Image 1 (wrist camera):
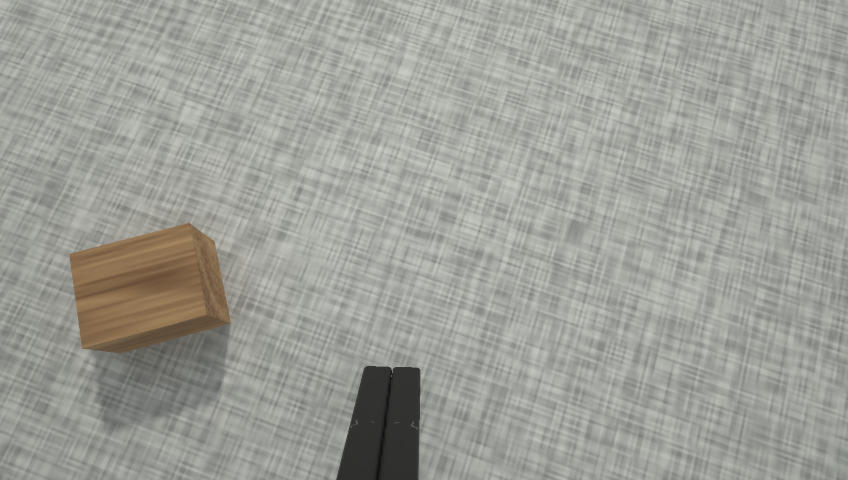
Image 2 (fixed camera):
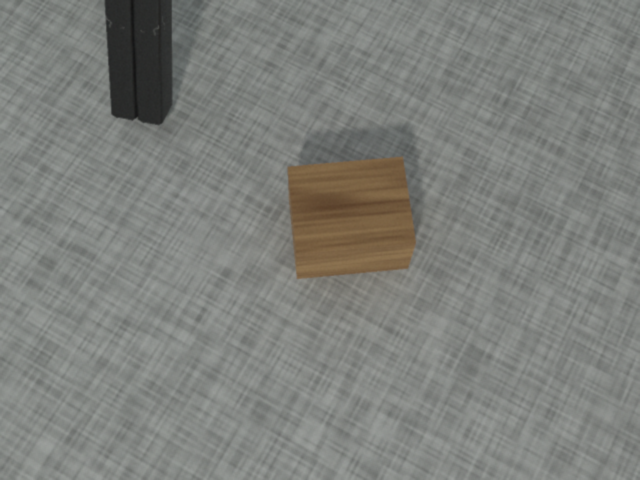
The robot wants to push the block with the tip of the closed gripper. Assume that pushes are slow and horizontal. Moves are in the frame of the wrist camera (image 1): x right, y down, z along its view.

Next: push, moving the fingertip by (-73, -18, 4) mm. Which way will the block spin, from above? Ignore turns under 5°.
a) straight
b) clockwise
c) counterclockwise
b
